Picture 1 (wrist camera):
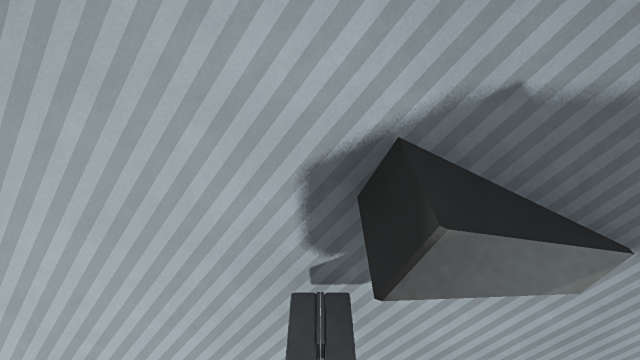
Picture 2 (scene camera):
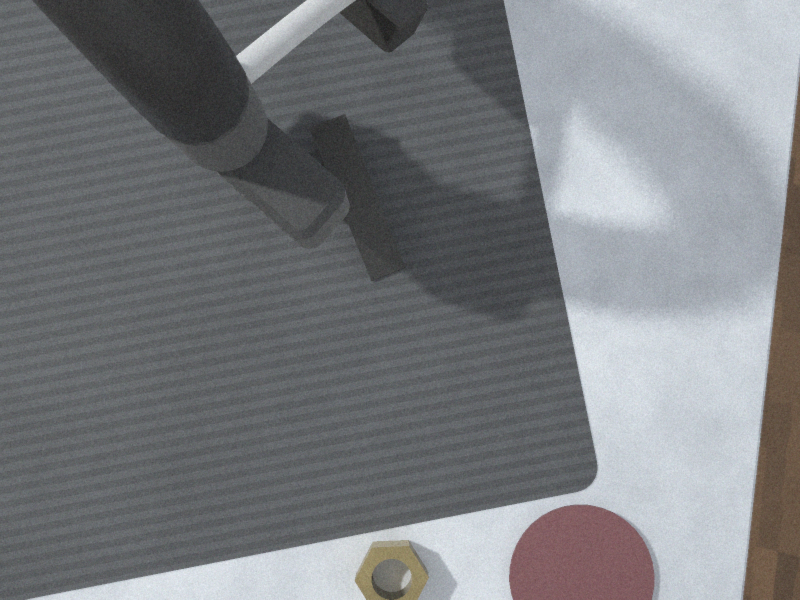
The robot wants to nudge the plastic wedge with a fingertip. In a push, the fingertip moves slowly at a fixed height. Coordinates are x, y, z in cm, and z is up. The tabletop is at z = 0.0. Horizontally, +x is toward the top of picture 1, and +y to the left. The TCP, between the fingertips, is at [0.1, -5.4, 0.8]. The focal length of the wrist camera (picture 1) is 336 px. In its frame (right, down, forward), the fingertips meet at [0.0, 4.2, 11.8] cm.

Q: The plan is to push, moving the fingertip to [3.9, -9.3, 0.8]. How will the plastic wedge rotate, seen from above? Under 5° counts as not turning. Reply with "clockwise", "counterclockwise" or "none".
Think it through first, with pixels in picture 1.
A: The push goes from [320, 300] to [454, 214].
In picture 1, it goes mostly right.
The center of mass is at [484, 236]. Projected to the push's height, it's at [478, 226].
The push's line passes above the center of mass.
Pushing right, above the center of mass, turns it clockwise.
Answer: clockwise

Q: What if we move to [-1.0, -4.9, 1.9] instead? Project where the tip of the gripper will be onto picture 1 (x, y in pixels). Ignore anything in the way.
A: [307, 346]

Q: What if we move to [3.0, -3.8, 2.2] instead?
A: [261, 274]

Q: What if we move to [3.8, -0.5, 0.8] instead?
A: [153, 218]

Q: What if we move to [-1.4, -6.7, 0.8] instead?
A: [355, 324]

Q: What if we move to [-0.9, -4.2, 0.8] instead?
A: [287, 317]

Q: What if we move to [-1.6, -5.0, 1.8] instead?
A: [309, 352]
